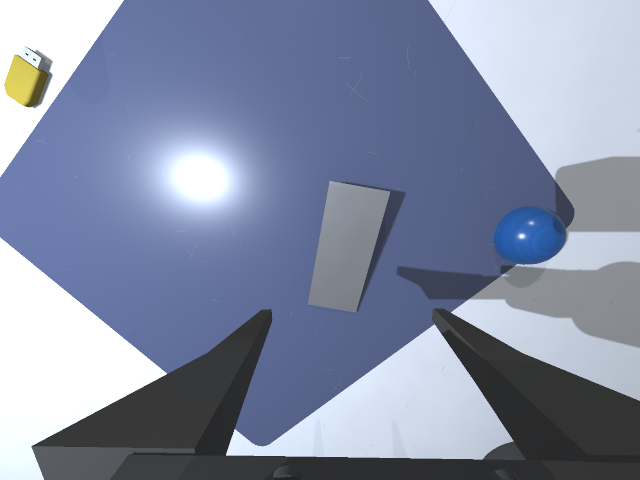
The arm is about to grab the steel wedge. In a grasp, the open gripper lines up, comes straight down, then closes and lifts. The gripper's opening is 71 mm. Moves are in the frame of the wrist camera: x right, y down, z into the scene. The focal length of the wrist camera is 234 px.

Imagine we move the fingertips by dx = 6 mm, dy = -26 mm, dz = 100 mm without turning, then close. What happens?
It's held firmly, and lifts cleanly.

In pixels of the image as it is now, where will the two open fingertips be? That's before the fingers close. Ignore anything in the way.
(302, 248) and (383, 247)
